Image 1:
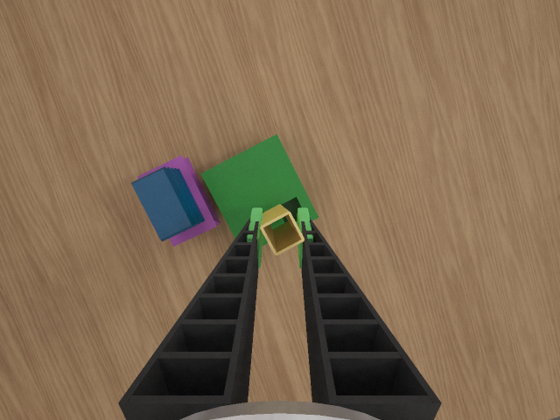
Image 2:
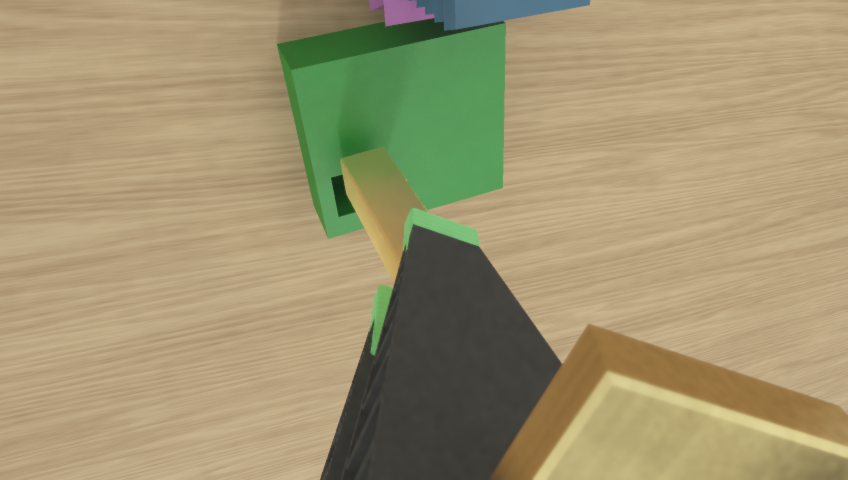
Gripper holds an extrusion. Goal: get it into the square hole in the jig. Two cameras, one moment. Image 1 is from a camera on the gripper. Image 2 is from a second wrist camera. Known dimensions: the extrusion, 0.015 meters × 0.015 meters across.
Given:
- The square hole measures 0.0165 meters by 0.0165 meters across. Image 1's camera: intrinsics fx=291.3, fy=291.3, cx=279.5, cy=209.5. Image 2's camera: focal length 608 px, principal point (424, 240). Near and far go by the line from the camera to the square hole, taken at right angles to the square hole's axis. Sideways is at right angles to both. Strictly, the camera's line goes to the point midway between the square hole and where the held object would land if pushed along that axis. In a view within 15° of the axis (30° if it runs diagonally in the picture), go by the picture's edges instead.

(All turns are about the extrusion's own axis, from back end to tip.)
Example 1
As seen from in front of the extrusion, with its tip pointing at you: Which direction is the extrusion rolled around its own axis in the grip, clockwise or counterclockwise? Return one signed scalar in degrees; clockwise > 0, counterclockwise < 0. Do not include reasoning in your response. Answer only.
28
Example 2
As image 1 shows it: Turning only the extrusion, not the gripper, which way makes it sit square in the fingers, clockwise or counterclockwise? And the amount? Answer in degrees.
28° clockwise
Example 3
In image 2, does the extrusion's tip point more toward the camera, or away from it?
away
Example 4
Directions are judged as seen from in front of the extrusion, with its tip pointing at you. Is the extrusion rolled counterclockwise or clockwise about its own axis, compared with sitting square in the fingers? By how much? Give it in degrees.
28° clockwise
